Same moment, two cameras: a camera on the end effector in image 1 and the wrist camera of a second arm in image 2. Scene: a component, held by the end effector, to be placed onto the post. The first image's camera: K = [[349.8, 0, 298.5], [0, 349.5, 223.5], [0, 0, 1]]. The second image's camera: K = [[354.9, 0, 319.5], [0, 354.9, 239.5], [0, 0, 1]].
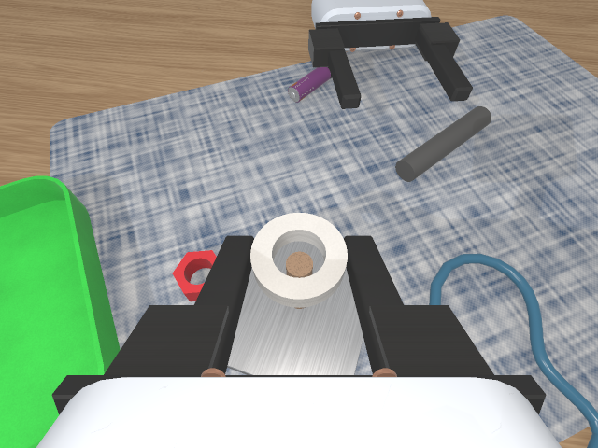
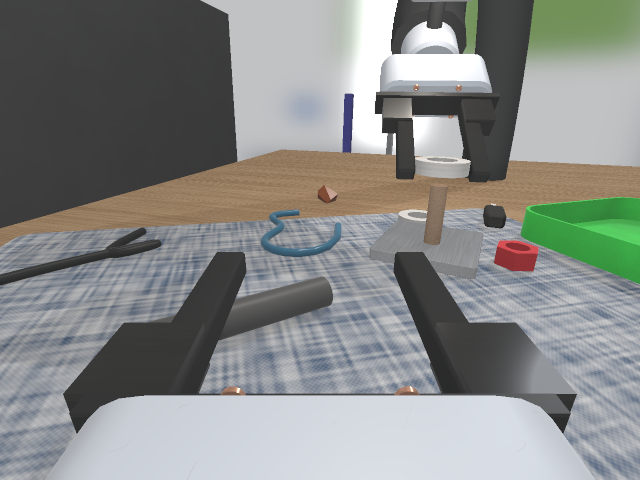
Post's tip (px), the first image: [299, 263]
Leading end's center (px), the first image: [299, 263]
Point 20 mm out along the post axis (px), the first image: [299, 242]
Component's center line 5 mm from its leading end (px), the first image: [299, 258]
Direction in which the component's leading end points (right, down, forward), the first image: [0.00, 0.53, 0.85]
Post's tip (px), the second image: [439, 185]
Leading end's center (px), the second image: [440, 173]
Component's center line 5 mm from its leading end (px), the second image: [441, 166]
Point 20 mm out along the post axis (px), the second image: [443, 157]
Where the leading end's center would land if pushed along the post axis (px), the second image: [438, 184]
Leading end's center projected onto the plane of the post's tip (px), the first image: [299, 271]

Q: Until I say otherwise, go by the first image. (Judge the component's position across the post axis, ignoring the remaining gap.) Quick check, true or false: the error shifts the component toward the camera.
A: True

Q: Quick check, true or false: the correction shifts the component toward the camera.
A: False
